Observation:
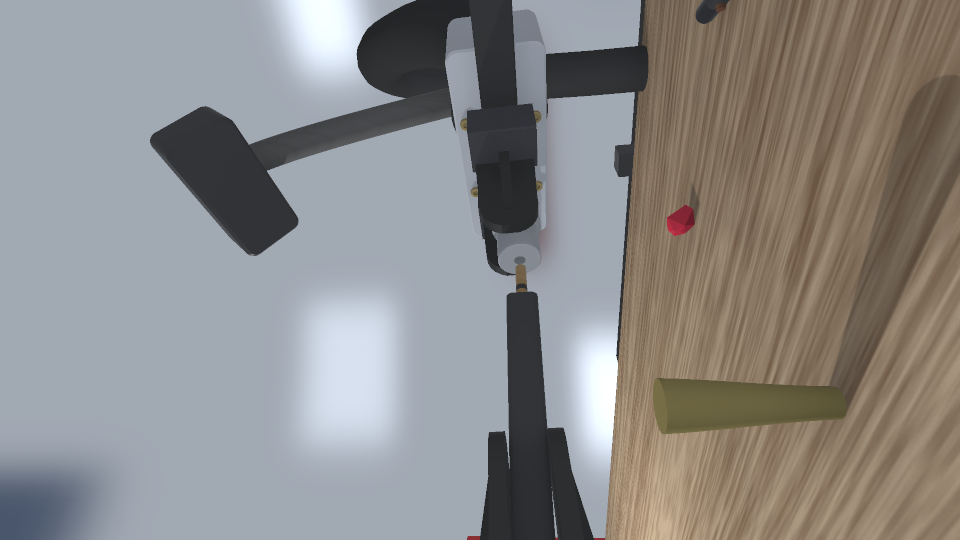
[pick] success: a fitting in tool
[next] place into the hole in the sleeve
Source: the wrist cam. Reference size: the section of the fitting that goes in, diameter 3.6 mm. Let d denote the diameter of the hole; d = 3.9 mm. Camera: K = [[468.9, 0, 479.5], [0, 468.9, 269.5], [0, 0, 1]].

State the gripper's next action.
Swing the fitting's tail end 3 deg to the right, pivoting on its leading end. Then push it straight in.
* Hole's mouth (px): (519, 260)
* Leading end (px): (520, 267)
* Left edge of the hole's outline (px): (514, 261)
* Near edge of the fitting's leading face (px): (520, 264)
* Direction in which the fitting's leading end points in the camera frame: [0.03, -0.72, 0.69]
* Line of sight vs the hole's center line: 46 deg
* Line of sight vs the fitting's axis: 46 deg
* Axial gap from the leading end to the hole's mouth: 3.5 mm
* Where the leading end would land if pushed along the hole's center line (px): (519, 260)
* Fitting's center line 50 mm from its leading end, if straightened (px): (536, 408)
